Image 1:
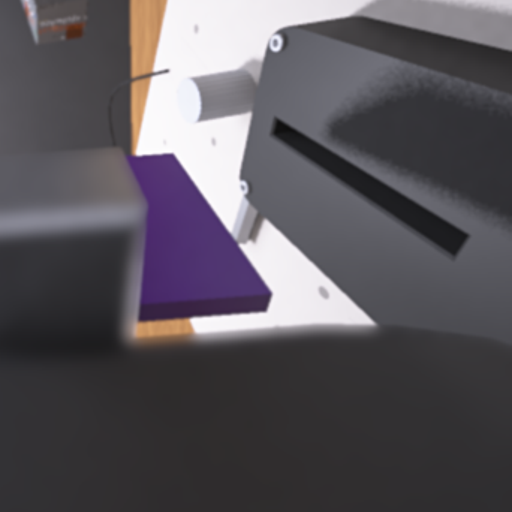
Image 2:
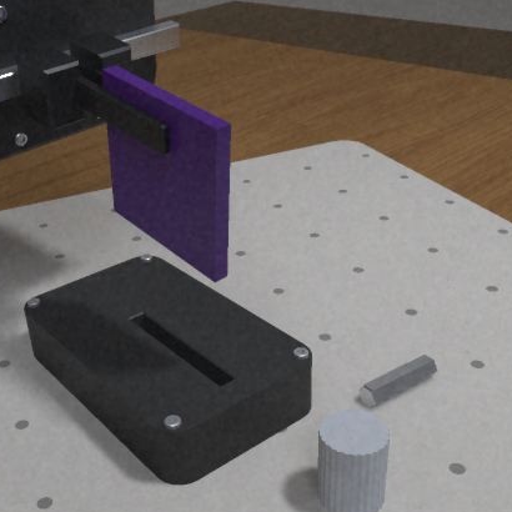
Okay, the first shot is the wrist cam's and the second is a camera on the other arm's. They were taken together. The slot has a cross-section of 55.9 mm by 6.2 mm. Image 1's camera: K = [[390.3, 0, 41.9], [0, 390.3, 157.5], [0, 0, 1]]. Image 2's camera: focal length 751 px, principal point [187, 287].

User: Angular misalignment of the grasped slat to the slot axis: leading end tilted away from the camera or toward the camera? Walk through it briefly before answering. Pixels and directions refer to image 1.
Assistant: If it were straight, the grasped slat would be seen about 62° from end-on
It's seen about 67° from end-on
Its tail end leans 67 - 62 = 5° away from the camera, so its leading end points toward the camera
Final answer: toward
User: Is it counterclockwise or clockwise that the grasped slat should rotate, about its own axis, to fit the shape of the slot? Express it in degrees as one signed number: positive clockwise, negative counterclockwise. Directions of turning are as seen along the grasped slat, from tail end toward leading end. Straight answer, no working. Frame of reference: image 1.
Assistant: 3
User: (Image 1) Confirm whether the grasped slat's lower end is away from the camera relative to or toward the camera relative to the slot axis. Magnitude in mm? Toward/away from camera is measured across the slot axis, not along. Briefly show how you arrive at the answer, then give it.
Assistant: Image 1: leading end at [210, 213], slot at [345, 173]
Image 2: leading end at [167, 242], slot at [178, 345]
Let g be the gap along the axis, d the offset away from image 1's camera, and s the offset downward in image 1
s ≈ 2.9 mm
In image 1 it looks 28.7 mm out along the axis: 0.73 g + 0.68 d - 0.01 s = 28.7
In image 2 it looks -0.5 mm across the axis (right is positive): 0.98 d + 0.22 s = -0.5
Solving: g = 40.4 mm, d = -1.2 mm
Final answer: toward, 1.2 mm
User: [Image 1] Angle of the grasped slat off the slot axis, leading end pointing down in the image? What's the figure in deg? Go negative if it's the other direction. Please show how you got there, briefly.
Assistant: Leading end at [210, 213]
10 mm back along its center line: [170, 216]
If it were straight, that would be at [172, 221]
The difference has a component of 5.3 px up in the image
At about 4.13 px/mm, that's 5.3 / 4.13 = 1.3 mm
Its tail end leans asin(1.3 / 10) = 7° that way, so its leading end points down in the image
Final answer: 7
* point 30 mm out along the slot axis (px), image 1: [242, 195]
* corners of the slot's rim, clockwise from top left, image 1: [275, 118], [466, 235], [452, 257], [271, 135]
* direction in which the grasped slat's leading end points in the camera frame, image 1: [1.00, -0.07, 0.01]
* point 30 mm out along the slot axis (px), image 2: [171, 273]
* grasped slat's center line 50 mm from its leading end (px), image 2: [162, 102]
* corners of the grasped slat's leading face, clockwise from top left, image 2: [114, 211], [126, 206], [227, 276], [214, 283]
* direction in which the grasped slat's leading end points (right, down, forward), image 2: [0.01, 0.79, 0.62]
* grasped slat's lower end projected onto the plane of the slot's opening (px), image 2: [176, 341]
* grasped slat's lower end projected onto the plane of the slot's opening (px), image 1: [353, 183]
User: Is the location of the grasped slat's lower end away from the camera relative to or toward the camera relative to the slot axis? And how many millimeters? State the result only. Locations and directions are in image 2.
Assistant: away, 3.1 mm
